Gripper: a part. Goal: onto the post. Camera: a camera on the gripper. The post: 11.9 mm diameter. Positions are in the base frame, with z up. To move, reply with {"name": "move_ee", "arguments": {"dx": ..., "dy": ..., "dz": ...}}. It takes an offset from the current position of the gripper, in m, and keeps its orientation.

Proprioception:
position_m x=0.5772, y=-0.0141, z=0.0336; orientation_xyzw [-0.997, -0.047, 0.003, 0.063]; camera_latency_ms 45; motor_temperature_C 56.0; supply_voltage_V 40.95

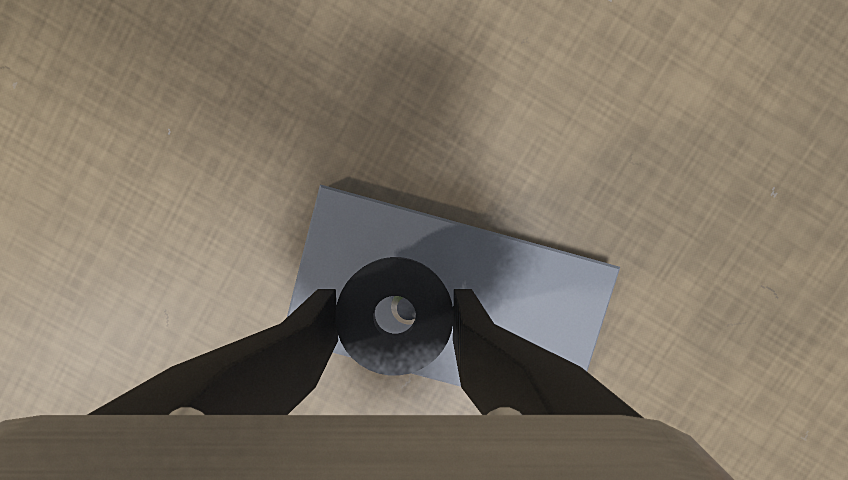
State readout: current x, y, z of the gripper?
x=0.5772, y=-0.0141, z=0.0336
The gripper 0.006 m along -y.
{"name": "move_ee", "arguments": {"dx": 0.0000, "dy": -0.0060, "dz": 0.0000}}
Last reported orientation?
[-0.997, -0.047, 0.003, 0.063]
